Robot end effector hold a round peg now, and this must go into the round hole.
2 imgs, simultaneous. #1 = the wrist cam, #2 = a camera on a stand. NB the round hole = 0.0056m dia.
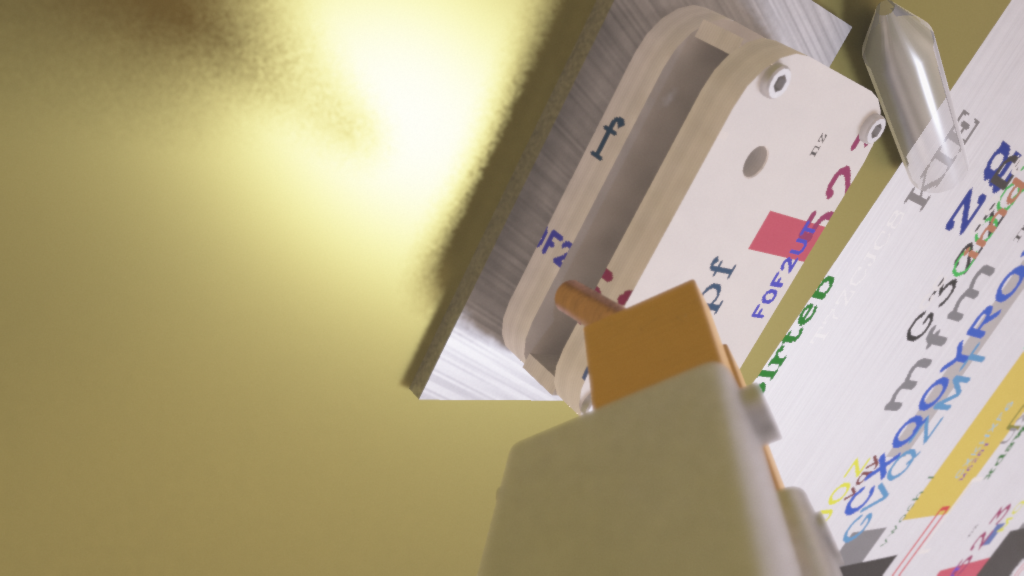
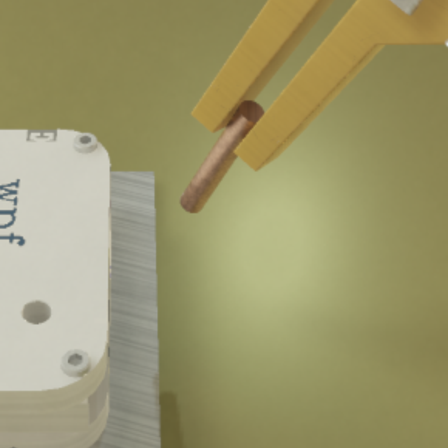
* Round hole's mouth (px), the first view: [755, 162]
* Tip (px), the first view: [570, 296]
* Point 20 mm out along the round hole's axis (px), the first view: [855, 220]
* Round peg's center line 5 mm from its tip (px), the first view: [586, 306]
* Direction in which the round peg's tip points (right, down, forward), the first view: [-0.43, -0.28, 0.86]
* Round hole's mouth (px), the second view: [37, 312]
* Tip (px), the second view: [191, 202]
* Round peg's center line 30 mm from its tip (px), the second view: [247, 118]
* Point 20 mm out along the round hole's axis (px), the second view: [30, 237]
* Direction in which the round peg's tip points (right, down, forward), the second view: [-0.31, 0.58, 0.76]
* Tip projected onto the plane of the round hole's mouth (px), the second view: [191, 210]
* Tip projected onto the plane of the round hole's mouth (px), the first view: [561, 289]
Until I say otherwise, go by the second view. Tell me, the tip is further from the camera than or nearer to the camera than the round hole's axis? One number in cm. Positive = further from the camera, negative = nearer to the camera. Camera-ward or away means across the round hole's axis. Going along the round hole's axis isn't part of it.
2.7
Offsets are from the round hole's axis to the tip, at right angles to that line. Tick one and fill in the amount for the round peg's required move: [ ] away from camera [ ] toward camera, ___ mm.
Toward camera, 27 mm
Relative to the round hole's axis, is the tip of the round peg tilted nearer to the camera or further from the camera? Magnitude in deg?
Further, 13 degrees
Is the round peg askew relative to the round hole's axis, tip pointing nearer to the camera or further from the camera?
Further
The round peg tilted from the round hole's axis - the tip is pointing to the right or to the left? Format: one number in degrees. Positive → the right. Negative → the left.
-18
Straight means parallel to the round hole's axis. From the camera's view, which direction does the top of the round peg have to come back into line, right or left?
Left
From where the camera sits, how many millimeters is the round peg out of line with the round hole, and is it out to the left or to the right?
31 mm, to the right
